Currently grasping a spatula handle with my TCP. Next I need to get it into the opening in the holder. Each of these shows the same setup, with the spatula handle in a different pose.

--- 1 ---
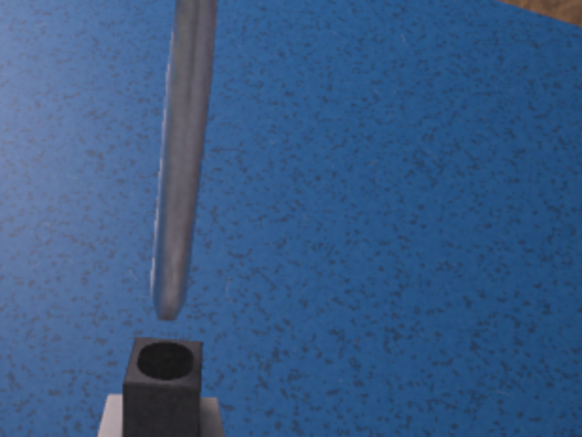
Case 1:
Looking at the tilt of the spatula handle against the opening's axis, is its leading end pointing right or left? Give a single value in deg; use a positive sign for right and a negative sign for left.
-3

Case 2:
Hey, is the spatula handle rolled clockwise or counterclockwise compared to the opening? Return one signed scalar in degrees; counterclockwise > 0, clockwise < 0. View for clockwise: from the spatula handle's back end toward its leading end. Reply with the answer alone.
8

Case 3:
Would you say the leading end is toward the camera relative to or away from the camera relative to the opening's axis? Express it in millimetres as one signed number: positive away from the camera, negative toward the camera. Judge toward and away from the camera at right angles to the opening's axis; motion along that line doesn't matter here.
2.3

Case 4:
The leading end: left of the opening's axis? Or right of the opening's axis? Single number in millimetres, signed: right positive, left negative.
-0.2

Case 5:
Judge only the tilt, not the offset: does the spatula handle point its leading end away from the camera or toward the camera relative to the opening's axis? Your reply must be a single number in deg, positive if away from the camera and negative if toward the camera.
0

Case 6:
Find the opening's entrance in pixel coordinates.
(165, 359)

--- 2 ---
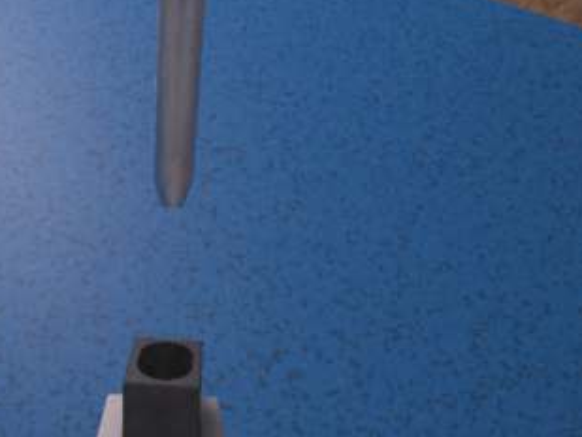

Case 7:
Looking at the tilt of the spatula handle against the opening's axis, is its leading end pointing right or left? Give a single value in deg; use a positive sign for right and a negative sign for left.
0

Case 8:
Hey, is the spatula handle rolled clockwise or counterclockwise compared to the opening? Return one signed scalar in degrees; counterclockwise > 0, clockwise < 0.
0

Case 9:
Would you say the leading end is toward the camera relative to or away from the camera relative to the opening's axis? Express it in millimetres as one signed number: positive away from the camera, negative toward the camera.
1.9

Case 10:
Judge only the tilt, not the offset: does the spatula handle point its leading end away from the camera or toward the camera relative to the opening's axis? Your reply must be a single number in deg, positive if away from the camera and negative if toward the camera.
0

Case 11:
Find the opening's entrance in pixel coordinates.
(165, 359)

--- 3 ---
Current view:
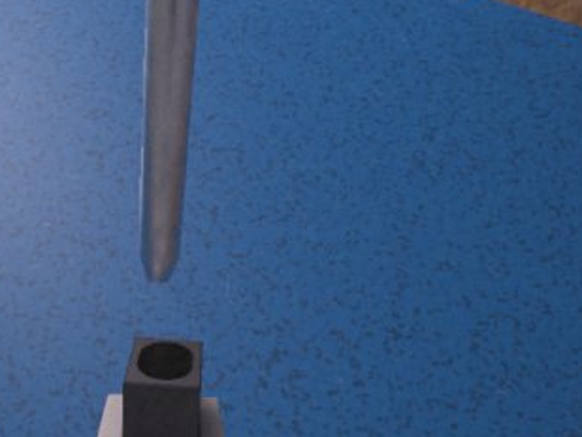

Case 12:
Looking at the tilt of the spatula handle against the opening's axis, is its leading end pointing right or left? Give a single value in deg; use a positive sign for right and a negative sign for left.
-1

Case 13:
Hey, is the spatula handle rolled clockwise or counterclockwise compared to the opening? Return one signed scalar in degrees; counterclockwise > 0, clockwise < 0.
10

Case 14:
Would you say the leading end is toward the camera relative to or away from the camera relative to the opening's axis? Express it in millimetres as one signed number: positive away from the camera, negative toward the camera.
-3.9

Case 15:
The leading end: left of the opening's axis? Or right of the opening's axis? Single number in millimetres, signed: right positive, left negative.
-1.9

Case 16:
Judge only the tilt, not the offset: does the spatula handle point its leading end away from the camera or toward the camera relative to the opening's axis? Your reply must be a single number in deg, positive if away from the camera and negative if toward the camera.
2

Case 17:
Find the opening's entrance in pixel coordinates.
(165, 359)

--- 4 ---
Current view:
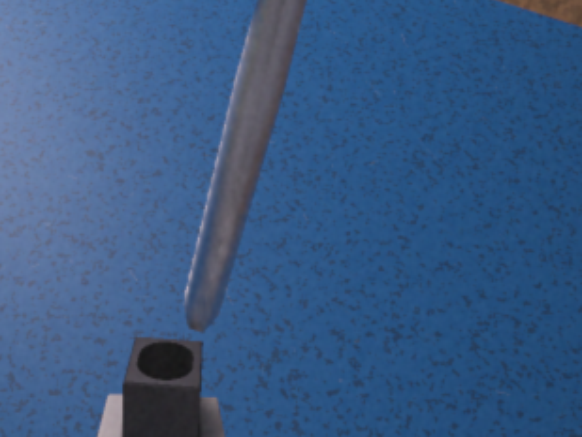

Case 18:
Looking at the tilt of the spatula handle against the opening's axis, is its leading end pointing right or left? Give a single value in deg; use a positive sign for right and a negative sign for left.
-8

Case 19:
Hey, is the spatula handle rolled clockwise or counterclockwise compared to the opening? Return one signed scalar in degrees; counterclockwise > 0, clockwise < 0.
0

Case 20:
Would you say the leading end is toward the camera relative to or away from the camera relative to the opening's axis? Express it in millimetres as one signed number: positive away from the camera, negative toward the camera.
-0.8

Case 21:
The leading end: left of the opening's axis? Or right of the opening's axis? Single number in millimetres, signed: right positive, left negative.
5.2

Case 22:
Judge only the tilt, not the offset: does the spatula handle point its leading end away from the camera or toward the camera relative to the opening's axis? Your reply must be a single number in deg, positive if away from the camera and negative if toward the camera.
9

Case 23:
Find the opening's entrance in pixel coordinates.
(165, 359)

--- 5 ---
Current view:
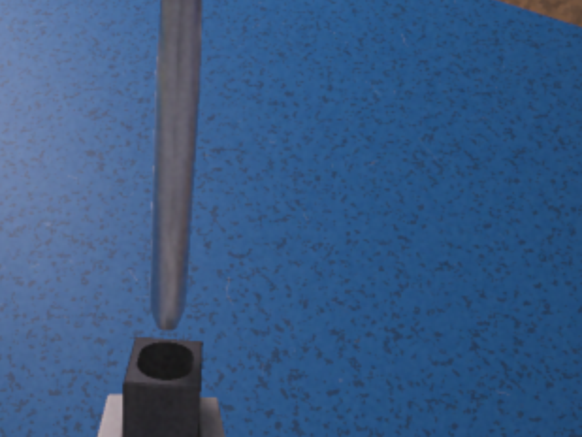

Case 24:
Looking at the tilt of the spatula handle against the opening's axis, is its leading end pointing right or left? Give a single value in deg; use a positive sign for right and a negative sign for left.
0

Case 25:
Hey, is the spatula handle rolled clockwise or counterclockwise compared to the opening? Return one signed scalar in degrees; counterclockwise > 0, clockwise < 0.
0

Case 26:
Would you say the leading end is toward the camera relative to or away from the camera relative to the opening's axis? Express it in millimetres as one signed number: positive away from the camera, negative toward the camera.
0.0

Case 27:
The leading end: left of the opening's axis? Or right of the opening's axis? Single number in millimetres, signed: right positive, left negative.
0.0

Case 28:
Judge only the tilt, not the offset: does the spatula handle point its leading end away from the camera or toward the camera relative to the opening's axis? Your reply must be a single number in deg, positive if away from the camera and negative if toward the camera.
0

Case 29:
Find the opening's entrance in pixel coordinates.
(165, 359)

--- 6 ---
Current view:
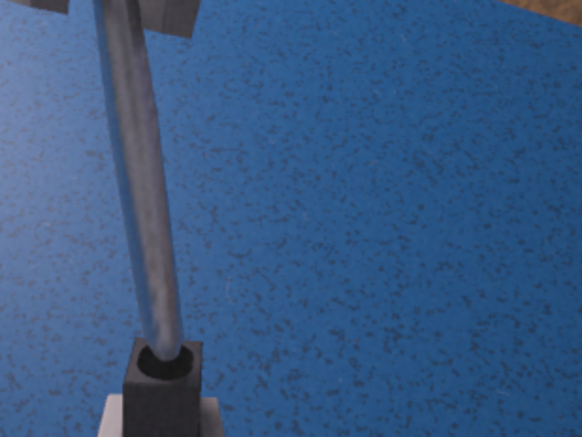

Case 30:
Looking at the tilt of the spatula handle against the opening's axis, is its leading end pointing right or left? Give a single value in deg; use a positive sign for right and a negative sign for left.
9

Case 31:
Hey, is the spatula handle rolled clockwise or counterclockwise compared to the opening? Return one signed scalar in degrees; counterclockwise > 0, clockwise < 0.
28

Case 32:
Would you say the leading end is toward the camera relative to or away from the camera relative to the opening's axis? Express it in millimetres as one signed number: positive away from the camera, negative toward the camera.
-2.9

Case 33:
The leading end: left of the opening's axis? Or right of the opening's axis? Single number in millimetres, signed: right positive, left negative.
-0.1

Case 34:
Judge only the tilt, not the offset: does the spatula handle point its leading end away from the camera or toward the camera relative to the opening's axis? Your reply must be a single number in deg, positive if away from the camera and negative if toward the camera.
0

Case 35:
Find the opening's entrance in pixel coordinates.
(165, 359)
